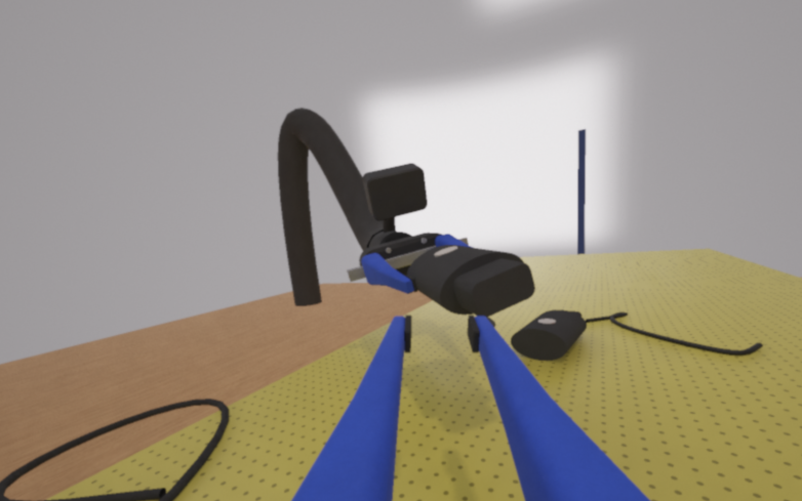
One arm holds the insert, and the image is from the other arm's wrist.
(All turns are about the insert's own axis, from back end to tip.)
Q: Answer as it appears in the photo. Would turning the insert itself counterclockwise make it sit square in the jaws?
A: no
